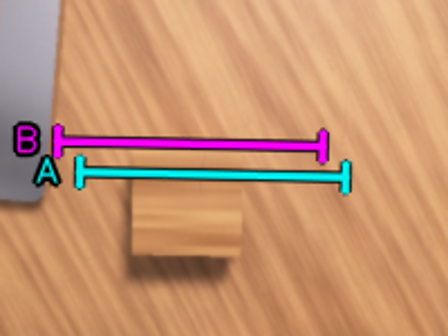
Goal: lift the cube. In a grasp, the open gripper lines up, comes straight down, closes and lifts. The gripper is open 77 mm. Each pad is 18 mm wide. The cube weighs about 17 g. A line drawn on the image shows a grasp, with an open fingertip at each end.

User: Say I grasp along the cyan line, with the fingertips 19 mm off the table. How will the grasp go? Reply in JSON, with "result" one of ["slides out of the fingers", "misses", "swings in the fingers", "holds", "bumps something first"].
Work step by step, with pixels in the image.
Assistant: Open fingertips: (79, 172) and (345, 177)
Way in: clear.
The fingers overlap it by 12 mm from their tips.
Width at the pads: 29 mm
Once gripped, the pads press on it head-on.
Weight: about 17 g
Center of mass: (188, 197), 9 mm horizontally from the middle of where it's gripped
The pads can hold that.
Answer: {"result": "holds"}
